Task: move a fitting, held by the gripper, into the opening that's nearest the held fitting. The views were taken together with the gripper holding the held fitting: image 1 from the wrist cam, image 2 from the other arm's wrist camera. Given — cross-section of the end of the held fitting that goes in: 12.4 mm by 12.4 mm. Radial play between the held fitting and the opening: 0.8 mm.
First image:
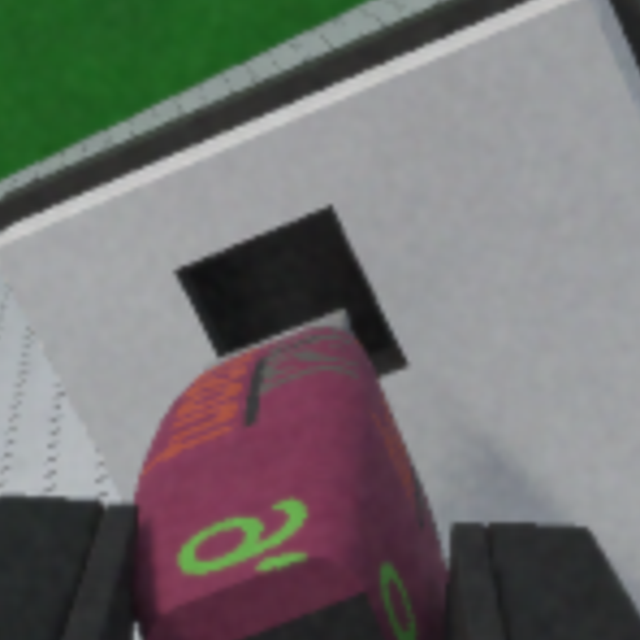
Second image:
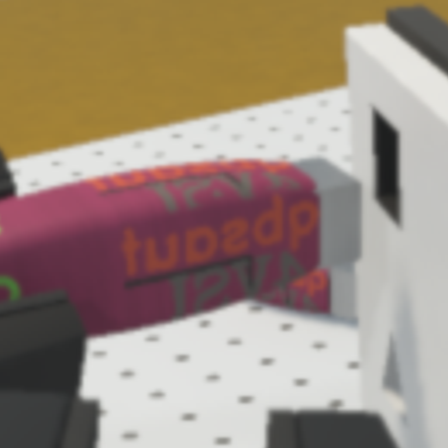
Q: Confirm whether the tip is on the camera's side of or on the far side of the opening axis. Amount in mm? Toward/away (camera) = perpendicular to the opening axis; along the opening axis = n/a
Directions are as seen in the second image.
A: 1.5 mm to the far side

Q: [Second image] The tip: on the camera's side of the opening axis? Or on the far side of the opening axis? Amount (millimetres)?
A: 1.5 mm to the far side

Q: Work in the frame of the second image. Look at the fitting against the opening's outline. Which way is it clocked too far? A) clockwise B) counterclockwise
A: A

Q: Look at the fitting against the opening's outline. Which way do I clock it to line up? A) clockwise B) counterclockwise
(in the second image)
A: B

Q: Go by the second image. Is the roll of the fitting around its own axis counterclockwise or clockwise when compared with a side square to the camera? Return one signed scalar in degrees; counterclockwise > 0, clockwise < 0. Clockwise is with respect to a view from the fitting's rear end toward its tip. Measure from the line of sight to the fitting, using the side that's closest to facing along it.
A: -25

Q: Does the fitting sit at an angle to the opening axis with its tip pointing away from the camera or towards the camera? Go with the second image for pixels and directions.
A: Away
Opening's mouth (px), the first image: (291, 318)
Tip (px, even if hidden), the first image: (303, 402)
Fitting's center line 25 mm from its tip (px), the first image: (297, 498)
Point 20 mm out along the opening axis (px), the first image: (230, 405)
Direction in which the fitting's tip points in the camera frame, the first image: [-0.05, -0.25, 0.97]
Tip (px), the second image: (343, 206)
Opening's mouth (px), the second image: (386, 166)
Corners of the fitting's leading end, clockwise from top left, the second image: (324, 157), (362, 182), (362, 257), (325, 230)
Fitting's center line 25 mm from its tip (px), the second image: (188, 238)
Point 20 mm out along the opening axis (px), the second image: (254, 181)
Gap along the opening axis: 6.8 mm
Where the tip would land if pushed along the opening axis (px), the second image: (387, 201)
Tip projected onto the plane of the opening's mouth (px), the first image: (321, 372)

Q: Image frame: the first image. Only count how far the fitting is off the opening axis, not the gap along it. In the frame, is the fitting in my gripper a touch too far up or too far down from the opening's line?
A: down

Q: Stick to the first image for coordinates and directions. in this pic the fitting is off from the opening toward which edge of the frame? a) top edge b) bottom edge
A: b
